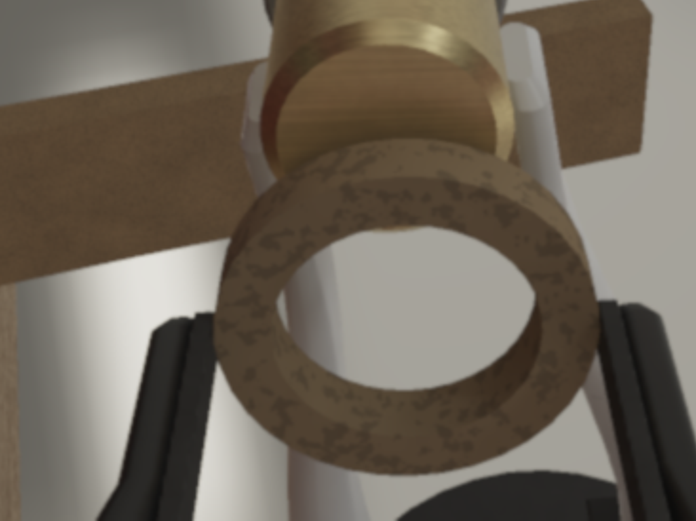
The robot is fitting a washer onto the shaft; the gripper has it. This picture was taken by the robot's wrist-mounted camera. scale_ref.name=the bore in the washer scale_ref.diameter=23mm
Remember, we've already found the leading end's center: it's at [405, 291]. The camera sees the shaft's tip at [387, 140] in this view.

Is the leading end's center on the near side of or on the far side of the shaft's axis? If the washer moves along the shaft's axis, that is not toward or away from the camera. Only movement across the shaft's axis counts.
far side
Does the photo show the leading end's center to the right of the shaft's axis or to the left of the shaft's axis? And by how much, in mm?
right, 1.3 mm
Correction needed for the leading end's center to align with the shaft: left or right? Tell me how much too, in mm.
left, 1.3 mm
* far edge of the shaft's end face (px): [389, 229]
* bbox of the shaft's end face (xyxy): [276, 44, 496, 229]
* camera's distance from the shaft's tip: 11.3 cm
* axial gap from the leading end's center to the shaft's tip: 0.2 mm
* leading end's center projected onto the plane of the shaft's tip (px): [405, 290]
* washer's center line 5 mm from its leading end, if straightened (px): [406, 330]
